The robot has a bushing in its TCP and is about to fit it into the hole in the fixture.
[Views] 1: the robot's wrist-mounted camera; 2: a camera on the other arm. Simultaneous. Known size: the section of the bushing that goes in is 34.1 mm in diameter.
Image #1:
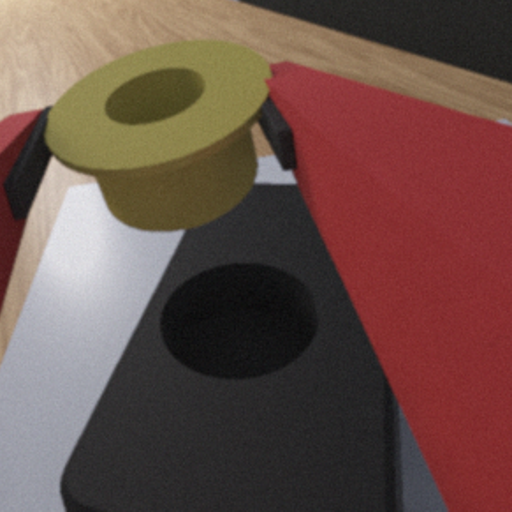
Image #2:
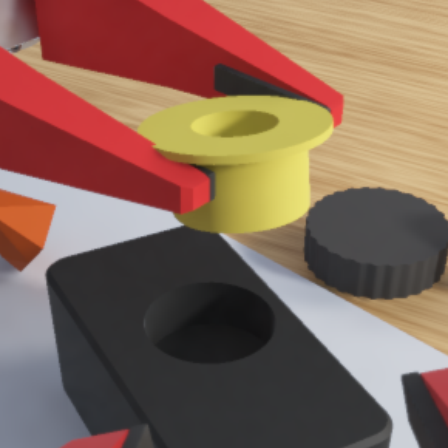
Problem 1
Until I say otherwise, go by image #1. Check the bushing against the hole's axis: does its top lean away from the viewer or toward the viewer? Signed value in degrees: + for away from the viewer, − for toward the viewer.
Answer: -10
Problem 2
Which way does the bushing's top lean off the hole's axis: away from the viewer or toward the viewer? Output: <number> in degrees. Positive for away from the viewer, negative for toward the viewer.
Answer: -10
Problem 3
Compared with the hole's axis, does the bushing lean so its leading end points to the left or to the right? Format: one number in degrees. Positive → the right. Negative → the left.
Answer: 4
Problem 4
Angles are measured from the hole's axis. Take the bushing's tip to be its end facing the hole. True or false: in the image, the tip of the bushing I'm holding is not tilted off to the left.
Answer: True
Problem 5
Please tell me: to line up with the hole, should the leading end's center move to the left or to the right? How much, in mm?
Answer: Right, 6.6 mm
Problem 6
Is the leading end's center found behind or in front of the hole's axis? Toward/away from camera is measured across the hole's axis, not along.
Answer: Behind
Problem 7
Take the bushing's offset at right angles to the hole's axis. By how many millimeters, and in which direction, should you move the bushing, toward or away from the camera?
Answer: 4.8 mm toward the camera
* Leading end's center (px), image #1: [179, 174]
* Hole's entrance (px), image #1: [237, 313]
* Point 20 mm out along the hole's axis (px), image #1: [223, 239]
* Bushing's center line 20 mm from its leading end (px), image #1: [155, 96]
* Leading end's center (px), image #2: [241, 205]
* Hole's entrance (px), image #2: [210, 320]
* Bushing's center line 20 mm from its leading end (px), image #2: [235, 125]
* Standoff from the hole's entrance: 34.7 mm
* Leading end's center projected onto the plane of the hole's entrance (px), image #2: [239, 316]
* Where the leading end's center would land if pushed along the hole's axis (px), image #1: [206, 303]
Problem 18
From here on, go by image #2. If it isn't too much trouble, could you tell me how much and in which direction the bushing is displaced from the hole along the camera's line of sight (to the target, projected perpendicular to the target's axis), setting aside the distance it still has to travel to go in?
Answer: 2.0 mm away from the camera
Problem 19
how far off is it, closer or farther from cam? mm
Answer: farther, 2.0 mm
